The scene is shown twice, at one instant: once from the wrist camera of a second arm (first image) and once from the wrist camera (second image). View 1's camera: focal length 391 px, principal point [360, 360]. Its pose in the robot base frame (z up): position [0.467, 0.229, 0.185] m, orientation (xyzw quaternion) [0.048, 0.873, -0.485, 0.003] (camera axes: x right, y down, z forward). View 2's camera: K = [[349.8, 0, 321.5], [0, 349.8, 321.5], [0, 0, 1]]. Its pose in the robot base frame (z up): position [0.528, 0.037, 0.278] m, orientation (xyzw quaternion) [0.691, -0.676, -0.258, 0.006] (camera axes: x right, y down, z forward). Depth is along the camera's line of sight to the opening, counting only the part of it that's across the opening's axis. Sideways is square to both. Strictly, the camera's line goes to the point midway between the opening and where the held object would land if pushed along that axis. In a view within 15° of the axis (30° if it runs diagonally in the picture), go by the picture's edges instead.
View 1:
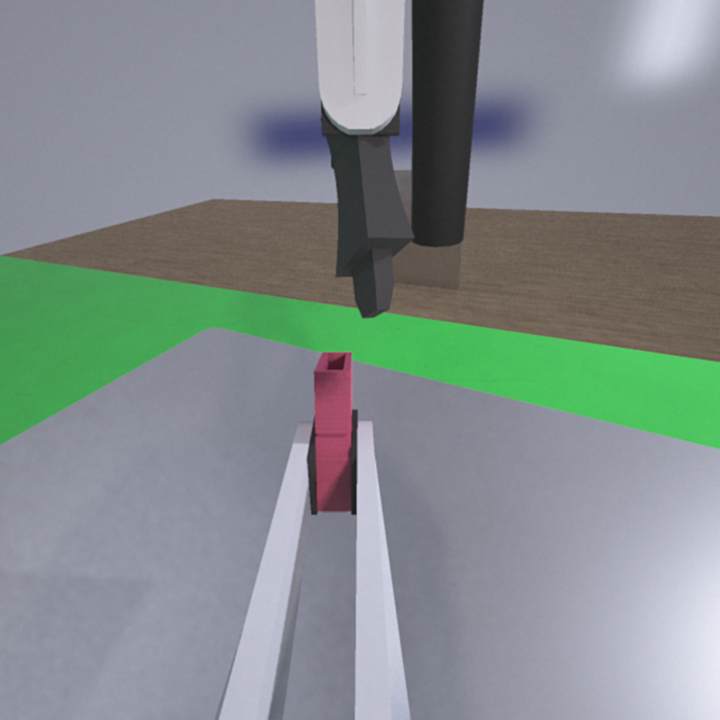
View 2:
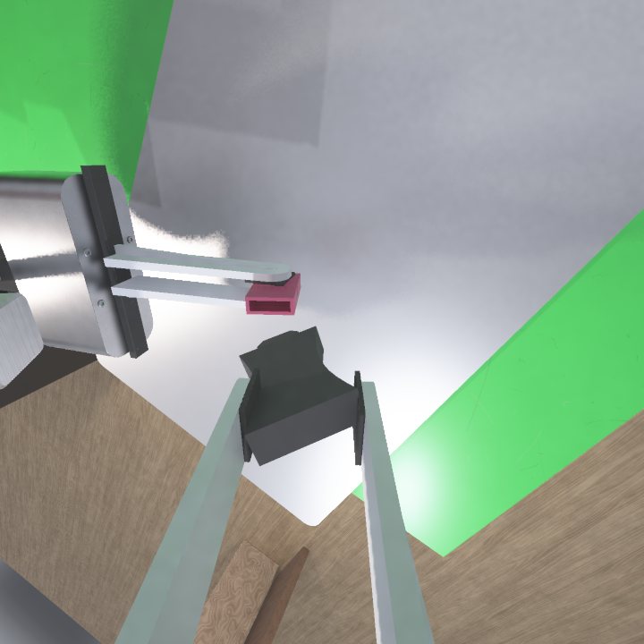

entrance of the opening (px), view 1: [334, 360]
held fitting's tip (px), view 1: [375, 314]
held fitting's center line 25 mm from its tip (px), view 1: [367, 235]
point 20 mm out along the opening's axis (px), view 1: [333, 293]
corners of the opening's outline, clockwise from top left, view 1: [327, 353], [346, 353], [343, 369], [321, 369]
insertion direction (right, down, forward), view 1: [0.00, 0.97, 0.23]
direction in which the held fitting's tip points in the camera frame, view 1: [0.10, 0.99, -0.05]
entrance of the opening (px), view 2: [269, 306]
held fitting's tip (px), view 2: [277, 338]
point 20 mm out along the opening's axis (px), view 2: [263, 322]
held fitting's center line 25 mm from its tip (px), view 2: [285, 360]
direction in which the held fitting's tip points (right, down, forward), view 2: [-0.24, -0.34, 0.91]
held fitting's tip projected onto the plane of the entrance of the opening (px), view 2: [281, 327]
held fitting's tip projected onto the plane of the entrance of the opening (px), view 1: [374, 356]
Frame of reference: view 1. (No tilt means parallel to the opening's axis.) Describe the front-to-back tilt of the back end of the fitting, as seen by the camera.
Leaning away from the camera
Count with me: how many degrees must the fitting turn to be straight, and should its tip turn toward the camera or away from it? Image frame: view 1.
16 degrees, away from the camera.
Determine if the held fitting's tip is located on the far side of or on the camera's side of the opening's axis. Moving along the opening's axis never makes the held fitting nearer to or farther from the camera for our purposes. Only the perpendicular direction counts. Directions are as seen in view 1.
far side
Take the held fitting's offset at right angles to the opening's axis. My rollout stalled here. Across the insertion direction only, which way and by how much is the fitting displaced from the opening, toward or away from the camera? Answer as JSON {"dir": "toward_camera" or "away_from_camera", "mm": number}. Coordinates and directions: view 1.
{"dir": "away_from_camera", "mm": 5.6}
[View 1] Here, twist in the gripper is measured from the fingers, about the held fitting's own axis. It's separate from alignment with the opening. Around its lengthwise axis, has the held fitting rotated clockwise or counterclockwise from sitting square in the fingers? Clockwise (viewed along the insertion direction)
counterclockwise
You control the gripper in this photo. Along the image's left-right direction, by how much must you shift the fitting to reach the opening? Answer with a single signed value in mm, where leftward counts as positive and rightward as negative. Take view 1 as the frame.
+12.4 mm
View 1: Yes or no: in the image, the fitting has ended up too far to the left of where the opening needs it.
No
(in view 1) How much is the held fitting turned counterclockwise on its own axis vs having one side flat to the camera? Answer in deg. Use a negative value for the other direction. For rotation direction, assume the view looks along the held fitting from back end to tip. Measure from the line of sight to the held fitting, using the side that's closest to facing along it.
+20
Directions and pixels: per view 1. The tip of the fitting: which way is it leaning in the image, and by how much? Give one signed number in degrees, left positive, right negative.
-5°
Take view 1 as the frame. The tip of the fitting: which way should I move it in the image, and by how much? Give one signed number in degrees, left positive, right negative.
5°
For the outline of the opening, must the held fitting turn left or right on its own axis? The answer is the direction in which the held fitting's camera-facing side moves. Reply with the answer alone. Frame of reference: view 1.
left
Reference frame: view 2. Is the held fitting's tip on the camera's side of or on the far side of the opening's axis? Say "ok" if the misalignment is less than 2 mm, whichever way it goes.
far side
